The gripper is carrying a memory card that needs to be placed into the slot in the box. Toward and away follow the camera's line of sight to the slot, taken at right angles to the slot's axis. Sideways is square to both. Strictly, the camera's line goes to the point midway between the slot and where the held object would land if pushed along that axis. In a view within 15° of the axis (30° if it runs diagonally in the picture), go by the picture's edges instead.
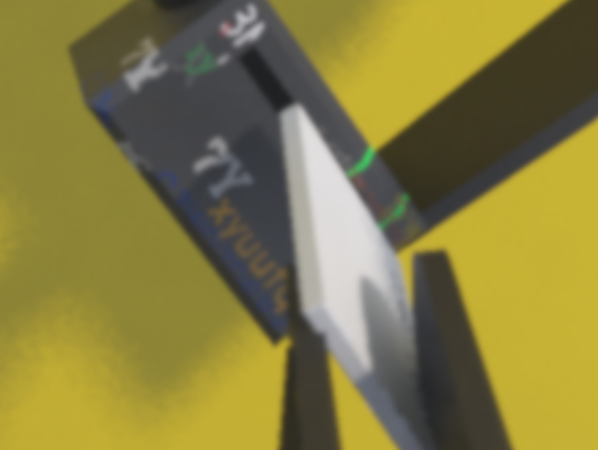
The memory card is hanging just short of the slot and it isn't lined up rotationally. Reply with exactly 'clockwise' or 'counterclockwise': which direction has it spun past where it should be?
clockwise
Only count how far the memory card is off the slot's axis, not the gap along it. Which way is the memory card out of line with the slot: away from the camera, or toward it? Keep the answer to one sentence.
It is out of line away from the camera.
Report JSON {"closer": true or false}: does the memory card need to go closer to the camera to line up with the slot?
{"closer": true}
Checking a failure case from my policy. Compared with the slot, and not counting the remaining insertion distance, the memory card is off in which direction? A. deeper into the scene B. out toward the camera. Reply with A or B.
A
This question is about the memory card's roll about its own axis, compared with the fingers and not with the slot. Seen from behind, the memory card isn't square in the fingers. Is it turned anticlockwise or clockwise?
anticlockwise
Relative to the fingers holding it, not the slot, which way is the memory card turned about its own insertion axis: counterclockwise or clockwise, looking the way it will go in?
Counterclockwise
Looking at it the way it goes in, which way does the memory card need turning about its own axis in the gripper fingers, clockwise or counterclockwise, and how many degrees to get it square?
27° clockwise
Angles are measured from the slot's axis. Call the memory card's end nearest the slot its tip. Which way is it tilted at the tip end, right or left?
right
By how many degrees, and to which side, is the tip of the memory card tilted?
14° to the right
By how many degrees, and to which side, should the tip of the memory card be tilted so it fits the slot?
14° to the left
